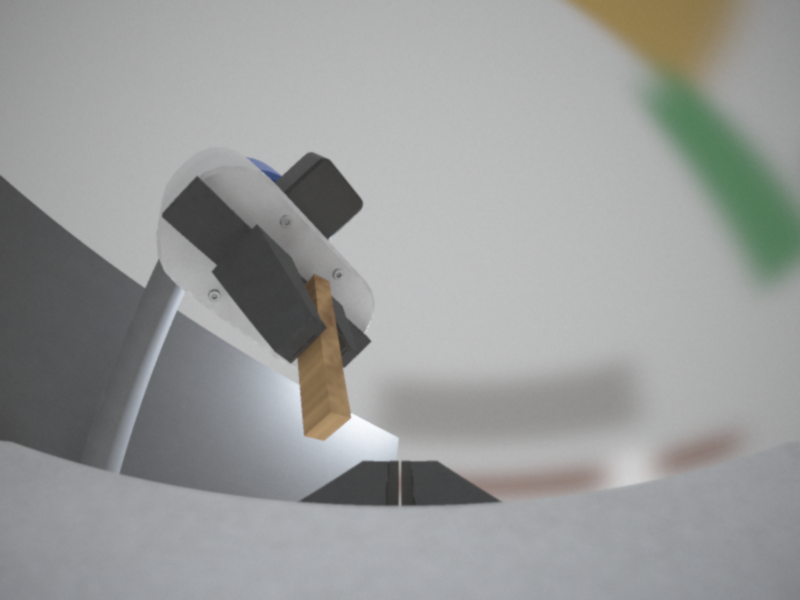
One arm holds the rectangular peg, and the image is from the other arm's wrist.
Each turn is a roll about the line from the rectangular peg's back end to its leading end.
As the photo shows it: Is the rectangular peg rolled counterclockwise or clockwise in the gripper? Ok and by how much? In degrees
17° counterclockwise
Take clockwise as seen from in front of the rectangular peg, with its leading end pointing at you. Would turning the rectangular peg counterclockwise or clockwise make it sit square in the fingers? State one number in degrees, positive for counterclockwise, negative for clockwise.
-17
